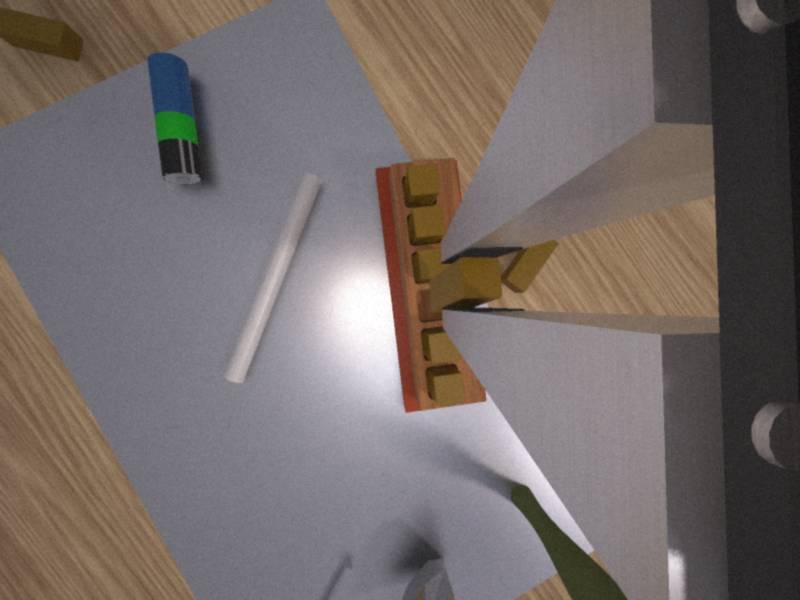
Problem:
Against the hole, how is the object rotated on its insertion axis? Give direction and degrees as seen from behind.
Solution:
Clockwise 6°

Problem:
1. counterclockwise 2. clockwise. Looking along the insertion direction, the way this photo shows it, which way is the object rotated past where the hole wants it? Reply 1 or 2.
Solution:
2

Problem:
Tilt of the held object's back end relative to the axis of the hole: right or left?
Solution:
right

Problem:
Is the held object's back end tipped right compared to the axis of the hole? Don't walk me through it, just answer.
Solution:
yes

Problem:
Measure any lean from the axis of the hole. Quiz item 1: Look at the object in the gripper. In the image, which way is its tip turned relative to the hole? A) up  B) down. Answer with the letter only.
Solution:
B

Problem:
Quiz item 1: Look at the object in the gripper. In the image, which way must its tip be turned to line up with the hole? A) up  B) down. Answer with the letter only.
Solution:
A

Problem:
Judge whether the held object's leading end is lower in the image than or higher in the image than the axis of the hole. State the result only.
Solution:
higher
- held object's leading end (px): (445, 295)
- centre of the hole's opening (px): (433, 305)
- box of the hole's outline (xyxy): [415, 286, 451, 323]
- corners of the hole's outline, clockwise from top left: (415, 290), (447, 286), (451, 319), (419, 323)
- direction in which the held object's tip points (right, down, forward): [-0.21, 0.17, 0.96]
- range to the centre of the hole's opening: 20.5 cm
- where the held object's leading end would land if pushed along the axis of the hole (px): (433, 297)
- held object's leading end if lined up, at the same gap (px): (446, 305)
